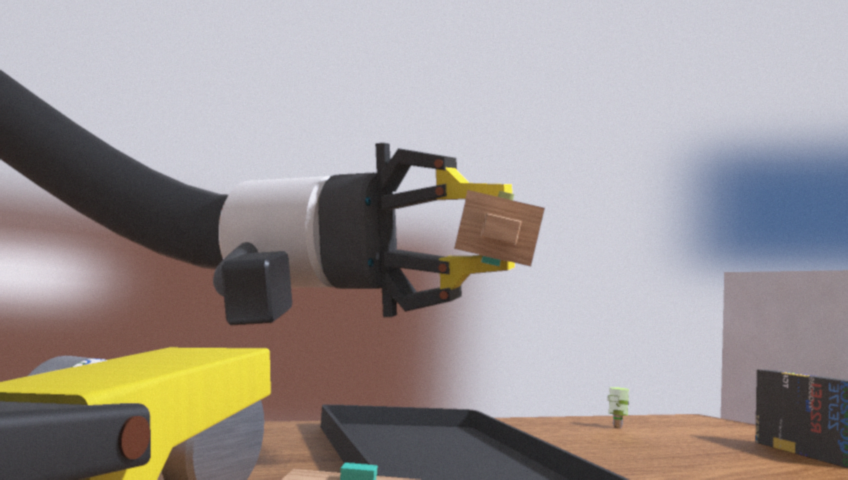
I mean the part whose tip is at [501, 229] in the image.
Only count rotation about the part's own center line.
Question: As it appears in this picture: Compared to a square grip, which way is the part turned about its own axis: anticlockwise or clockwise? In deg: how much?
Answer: Clockwise, 15°
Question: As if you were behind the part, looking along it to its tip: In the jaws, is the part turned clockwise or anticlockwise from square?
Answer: Anticlockwise
